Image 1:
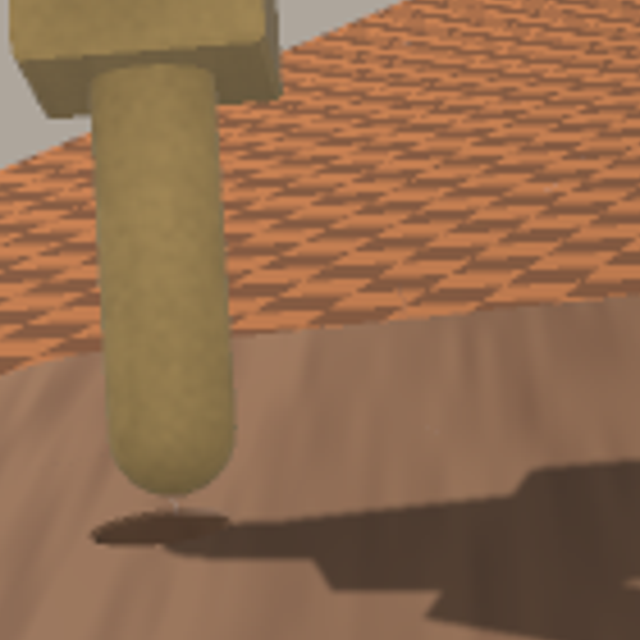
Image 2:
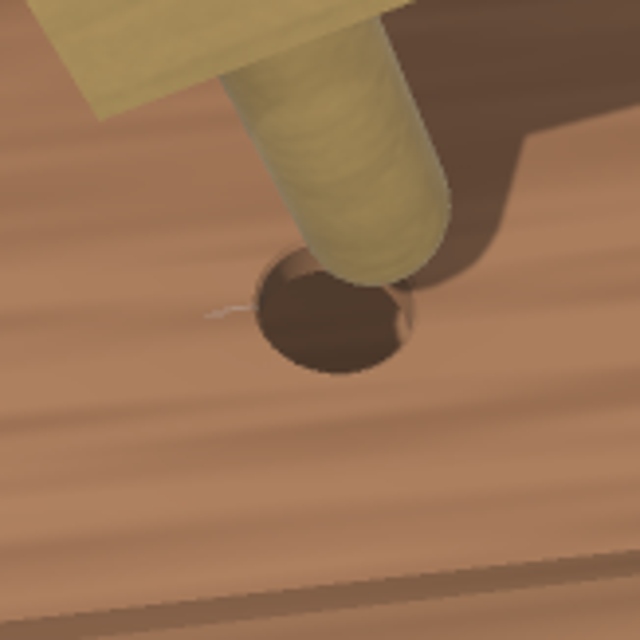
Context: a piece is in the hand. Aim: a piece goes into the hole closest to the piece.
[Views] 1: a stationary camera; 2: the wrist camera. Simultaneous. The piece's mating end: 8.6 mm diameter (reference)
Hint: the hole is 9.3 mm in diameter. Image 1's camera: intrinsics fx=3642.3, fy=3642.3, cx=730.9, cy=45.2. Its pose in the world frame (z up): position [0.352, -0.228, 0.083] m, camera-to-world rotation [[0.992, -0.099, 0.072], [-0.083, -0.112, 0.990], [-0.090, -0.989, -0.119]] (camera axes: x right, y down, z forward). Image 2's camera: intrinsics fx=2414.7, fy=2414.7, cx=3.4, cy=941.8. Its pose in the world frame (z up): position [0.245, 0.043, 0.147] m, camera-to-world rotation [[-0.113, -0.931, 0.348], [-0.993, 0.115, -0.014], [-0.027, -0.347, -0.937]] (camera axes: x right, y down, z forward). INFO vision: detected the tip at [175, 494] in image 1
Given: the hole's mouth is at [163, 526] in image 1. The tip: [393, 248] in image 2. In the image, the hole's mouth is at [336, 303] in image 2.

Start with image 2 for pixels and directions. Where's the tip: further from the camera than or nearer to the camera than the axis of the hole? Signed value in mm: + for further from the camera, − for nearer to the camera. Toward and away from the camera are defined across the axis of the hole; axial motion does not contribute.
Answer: 2
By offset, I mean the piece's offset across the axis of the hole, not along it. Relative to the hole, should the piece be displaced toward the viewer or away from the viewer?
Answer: Toward the viewer
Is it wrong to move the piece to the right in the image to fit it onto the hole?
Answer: Yes
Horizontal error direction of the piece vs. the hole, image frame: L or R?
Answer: R
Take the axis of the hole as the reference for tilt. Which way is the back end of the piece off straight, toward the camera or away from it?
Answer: Toward the camera, by 6°.
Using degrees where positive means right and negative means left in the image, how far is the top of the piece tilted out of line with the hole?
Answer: -21°
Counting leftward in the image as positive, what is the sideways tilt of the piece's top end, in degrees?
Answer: 21°
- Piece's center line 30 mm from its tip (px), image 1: [151, 63]
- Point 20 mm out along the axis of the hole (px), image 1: [130, 237]
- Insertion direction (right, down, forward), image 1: [0.09, 0.99, 0.12]
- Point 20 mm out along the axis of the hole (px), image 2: [376, 75]
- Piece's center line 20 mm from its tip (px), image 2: [294, 38]
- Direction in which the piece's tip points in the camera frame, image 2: [0.40, 0.30, 0.87]
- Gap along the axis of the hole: 3 mm
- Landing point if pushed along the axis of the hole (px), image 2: [387, 278]
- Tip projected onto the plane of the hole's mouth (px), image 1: [180, 536]
